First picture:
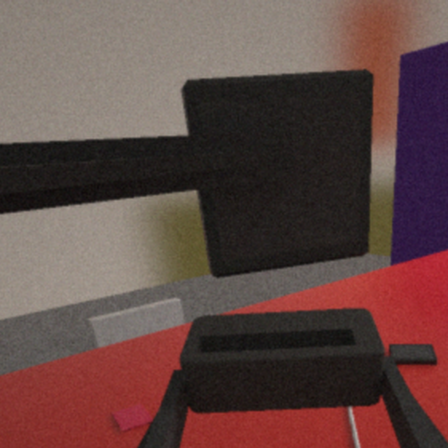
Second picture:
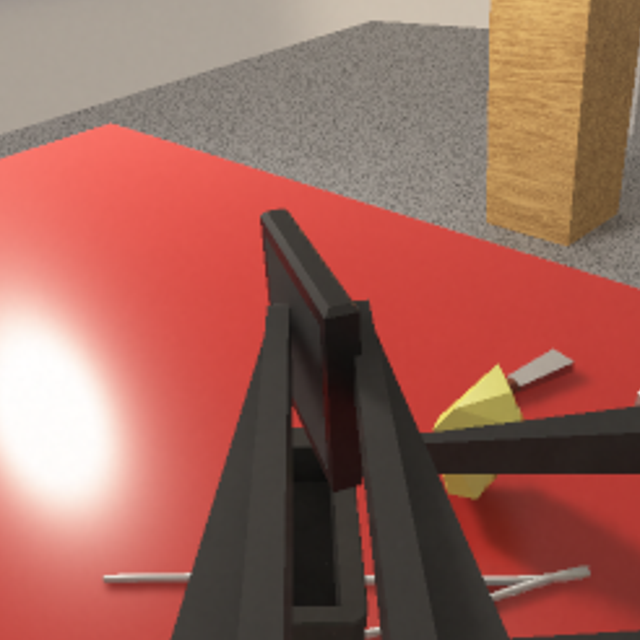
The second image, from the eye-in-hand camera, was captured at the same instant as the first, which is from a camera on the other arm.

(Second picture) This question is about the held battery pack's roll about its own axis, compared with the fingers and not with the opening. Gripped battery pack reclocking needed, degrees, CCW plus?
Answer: -16°
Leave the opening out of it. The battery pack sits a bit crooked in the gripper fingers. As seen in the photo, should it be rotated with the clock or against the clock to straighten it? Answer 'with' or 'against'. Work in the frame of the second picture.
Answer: with
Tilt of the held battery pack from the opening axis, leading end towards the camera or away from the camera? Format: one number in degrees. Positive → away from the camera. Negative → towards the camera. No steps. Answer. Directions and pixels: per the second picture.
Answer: +1
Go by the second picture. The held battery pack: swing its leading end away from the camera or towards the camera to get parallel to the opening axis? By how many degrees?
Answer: 1° towards
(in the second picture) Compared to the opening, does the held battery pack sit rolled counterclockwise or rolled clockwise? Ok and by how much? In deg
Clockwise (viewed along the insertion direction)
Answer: 16° counterclockwise
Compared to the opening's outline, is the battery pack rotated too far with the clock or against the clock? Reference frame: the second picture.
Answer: against
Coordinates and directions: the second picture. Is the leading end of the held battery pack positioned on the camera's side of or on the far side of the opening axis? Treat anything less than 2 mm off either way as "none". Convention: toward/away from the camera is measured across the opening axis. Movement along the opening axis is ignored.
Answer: far side
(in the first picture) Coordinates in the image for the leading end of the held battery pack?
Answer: [290, 265]
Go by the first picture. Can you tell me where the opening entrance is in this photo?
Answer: [274, 340]
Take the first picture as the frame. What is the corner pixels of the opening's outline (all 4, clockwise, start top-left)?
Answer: [199, 336], [351, 328], [356, 345], [193, 353]
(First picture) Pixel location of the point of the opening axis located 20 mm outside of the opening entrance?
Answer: [270, 284]
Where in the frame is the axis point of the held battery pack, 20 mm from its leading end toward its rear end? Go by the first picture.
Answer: [286, 194]
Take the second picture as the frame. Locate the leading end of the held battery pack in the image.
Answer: [314, 424]
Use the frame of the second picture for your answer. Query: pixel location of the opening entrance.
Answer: [313, 516]
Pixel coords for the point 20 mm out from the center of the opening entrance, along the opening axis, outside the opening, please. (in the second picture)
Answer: [315, 458]
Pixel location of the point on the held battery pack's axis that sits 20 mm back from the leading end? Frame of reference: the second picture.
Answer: [310, 358]
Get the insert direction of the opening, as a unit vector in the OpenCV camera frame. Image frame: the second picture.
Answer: [-0.03, 0.84, 0.55]
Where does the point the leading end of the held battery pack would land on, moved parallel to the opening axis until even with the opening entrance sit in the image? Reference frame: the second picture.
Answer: [311, 498]
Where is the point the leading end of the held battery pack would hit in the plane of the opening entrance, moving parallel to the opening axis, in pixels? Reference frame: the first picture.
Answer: [293, 339]
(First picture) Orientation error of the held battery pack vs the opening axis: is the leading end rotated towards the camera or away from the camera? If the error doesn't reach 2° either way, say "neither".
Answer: towards
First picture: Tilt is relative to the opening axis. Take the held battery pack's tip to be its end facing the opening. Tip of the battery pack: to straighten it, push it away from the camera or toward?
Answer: Away
